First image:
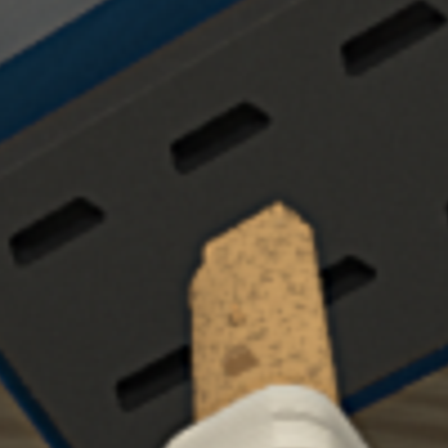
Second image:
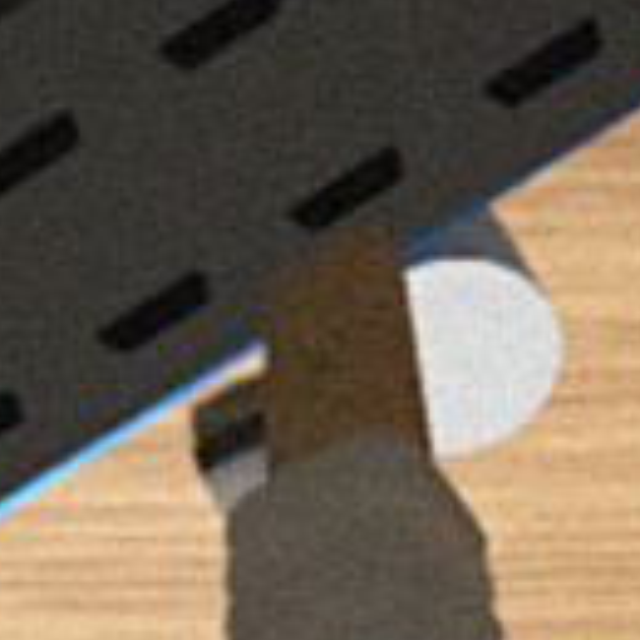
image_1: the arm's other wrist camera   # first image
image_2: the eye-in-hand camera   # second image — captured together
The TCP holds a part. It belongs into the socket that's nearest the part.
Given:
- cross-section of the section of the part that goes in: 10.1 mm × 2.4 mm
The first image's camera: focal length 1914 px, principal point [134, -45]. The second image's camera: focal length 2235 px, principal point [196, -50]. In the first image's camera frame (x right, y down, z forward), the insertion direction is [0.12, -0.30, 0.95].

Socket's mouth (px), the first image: [217, 136]
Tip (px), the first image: [248, 233]
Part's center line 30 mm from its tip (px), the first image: [265, 420]
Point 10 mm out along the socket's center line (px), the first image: [209, 177]
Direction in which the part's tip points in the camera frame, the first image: [0.01, -0.35, 0.94]
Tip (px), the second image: [329, 260]
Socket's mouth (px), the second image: [349, 192]
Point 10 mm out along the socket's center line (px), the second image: [368, 252]
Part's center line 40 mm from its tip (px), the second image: [357, 567]
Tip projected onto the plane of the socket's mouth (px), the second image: [301, 164]
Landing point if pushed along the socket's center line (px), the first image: [258, 165]
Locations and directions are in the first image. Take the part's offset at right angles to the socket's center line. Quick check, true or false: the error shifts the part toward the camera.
False
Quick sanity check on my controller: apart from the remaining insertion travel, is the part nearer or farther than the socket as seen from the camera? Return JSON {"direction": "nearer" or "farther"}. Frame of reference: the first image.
{"direction": "farther"}
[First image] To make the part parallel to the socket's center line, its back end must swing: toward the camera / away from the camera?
Toward
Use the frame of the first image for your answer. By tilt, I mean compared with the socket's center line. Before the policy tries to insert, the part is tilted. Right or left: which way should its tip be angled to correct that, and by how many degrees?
Right, 7 degrees
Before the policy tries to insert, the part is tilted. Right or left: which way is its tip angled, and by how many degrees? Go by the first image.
Left, 7 degrees
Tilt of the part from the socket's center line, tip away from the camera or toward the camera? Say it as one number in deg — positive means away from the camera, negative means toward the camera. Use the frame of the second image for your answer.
5
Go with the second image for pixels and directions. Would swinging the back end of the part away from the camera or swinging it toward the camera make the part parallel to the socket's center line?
Away
